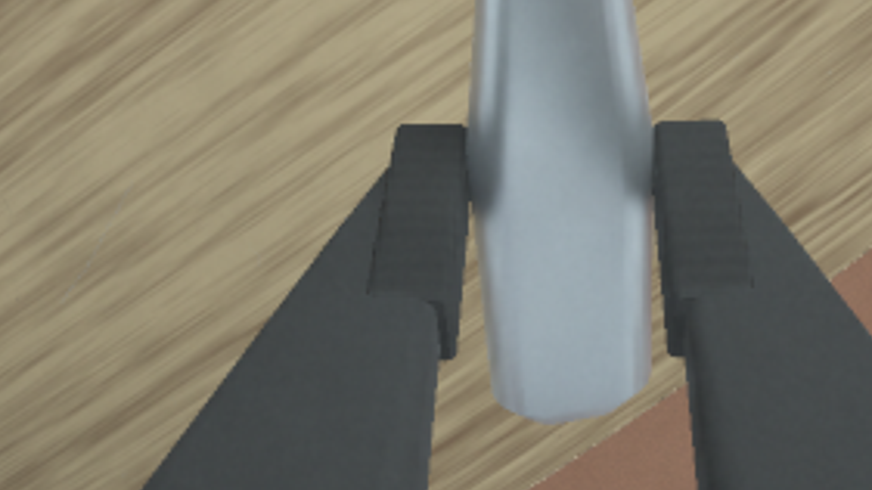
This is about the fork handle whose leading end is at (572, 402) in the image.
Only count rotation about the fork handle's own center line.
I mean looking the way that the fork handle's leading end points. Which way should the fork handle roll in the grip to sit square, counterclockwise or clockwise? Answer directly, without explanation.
Clockwise

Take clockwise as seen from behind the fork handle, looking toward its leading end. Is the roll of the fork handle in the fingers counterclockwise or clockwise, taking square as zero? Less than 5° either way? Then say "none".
Counterclockwise
